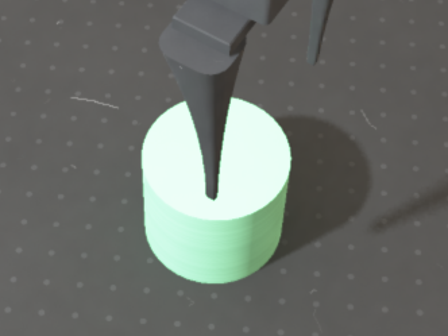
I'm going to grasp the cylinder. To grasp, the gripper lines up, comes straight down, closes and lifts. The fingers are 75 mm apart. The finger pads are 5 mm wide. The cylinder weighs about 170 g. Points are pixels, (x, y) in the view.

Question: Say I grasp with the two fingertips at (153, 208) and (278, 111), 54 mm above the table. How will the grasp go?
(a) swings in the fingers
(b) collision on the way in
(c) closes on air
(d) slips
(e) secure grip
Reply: e
